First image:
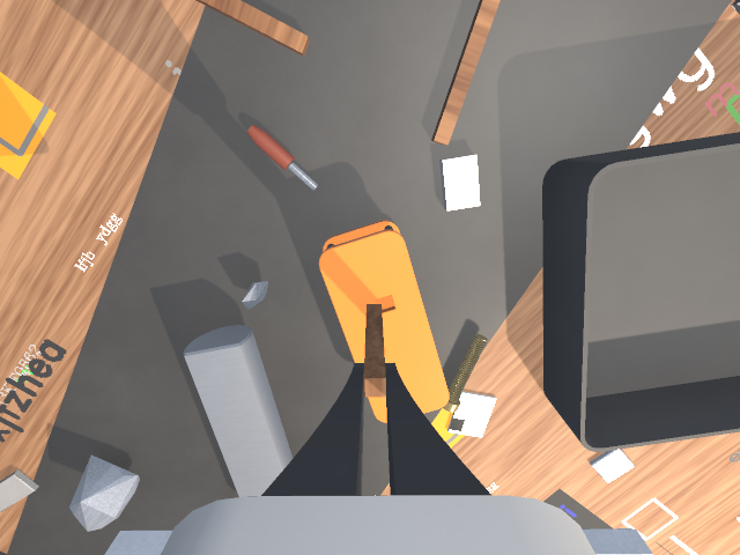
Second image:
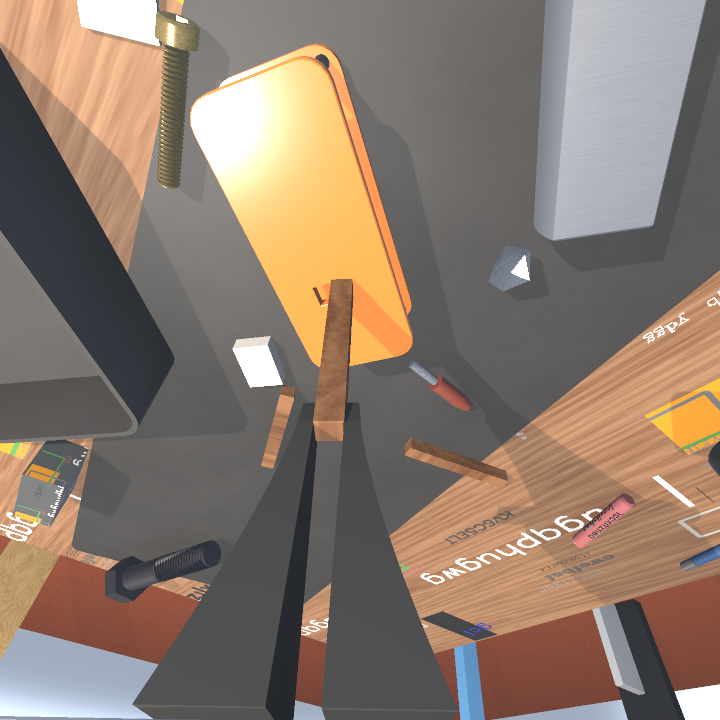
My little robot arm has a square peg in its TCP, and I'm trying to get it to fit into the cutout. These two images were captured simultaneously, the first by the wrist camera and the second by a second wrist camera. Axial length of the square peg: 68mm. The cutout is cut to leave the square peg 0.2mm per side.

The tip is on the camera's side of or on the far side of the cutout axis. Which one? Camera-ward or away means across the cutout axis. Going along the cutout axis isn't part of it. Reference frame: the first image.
Far side
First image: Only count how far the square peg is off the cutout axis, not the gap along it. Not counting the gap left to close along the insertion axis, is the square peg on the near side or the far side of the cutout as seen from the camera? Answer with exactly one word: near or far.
far
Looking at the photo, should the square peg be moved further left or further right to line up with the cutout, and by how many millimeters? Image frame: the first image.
Further right, 6.4 mm
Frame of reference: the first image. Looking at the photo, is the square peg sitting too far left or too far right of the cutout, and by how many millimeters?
Too far left, 6.4 mm
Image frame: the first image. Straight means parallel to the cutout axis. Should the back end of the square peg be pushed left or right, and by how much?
Right, 2°
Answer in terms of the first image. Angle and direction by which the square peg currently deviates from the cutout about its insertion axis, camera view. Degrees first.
17° clockwise
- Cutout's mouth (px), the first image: (385, 304)
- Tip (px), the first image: (374, 310)
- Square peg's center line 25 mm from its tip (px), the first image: (374, 332)
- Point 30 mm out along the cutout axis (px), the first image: (390, 330)
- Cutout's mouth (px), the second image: (326, 294)
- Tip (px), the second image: (342, 287)
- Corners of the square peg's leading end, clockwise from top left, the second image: (331, 278), (352, 278), (353, 296), (332, 296)
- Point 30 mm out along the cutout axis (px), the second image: (316, 345)
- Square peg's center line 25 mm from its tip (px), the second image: (338, 329)
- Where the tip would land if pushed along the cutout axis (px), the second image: (342, 287)
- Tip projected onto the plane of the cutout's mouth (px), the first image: (374, 310)
